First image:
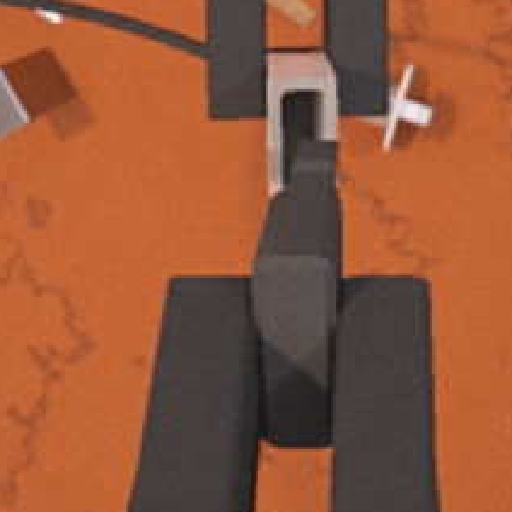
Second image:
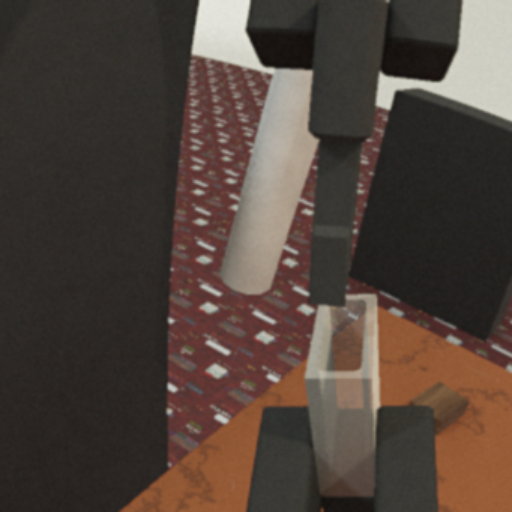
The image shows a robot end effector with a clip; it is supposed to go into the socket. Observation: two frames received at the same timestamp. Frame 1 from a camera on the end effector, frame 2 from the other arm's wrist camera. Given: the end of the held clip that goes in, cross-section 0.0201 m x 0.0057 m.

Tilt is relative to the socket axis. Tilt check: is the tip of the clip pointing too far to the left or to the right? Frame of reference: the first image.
right
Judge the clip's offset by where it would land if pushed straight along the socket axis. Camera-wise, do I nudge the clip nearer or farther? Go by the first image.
nearer
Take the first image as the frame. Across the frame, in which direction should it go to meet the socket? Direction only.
left
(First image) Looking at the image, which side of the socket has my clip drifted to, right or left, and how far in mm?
Right, 1.2 mm
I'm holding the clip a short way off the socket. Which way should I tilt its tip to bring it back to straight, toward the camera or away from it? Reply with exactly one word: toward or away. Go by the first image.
away
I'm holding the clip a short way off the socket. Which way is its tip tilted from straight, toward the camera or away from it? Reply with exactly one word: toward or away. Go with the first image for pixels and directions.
toward
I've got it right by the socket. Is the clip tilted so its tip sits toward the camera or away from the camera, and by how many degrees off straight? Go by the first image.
Tip toward the camera, 4°
